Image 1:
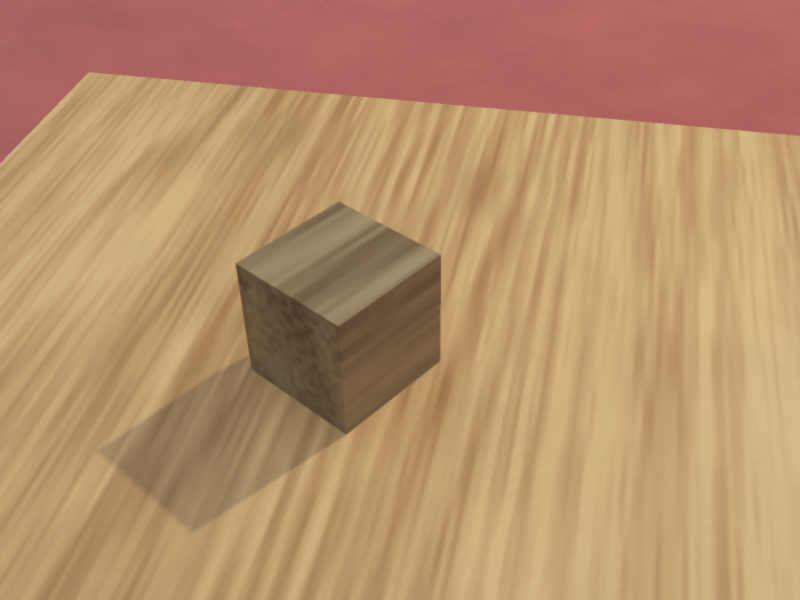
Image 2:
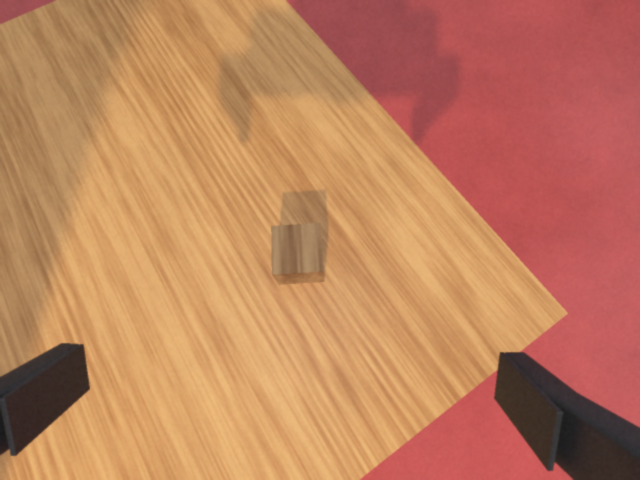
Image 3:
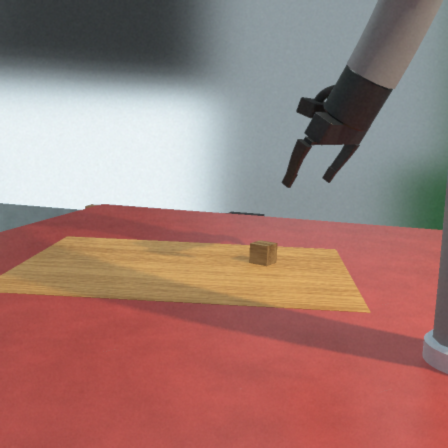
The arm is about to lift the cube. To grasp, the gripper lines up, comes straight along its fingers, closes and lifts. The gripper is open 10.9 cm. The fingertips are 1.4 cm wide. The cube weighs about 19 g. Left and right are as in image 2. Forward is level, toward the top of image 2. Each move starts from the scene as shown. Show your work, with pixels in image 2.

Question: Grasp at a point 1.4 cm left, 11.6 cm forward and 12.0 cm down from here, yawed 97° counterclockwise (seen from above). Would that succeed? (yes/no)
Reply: Open fingertips: (286, 127) and (298, 262)
Their height above the table: 1.2 cm
Way in: a finger hits the cube at (322, 252).
Answer: no

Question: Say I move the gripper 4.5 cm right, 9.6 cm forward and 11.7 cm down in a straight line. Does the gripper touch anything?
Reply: Path of the gripper's tip: (288, 370) to (376, 213)
Height above the table: 13.3 cm to 1.5 cm
After 13.3 cm, a finger hits the cube at (273, 233).
Answer: Yes
